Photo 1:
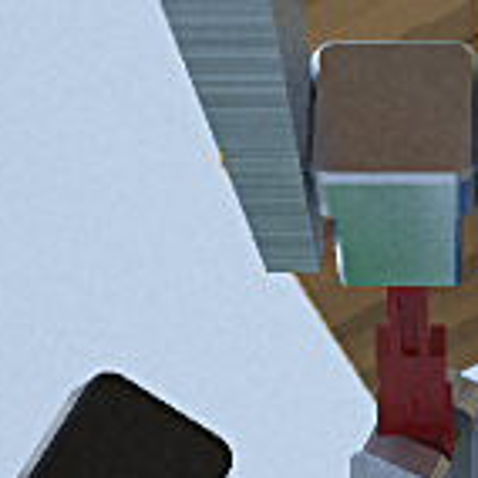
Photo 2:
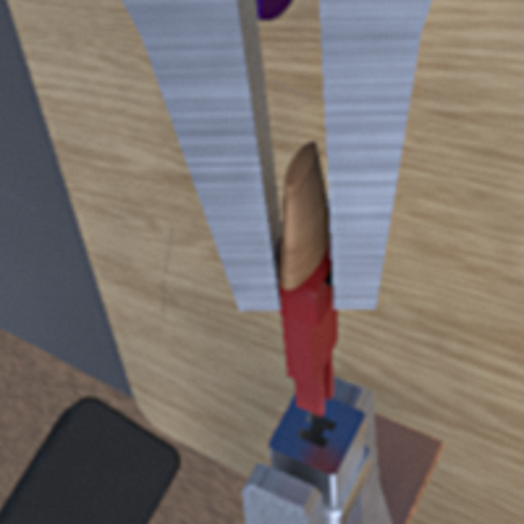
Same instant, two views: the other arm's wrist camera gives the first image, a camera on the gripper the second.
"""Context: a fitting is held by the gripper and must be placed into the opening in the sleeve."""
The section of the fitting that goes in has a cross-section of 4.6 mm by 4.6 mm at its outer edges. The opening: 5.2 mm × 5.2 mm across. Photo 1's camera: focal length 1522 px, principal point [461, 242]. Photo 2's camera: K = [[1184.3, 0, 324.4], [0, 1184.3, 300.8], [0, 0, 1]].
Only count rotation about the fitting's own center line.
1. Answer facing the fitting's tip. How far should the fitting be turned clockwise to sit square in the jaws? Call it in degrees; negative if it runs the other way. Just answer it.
26
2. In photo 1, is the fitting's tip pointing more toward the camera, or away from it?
Toward
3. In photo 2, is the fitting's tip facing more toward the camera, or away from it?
Away
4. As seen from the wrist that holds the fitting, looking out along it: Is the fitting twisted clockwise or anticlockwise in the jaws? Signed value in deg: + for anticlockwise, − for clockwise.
-26
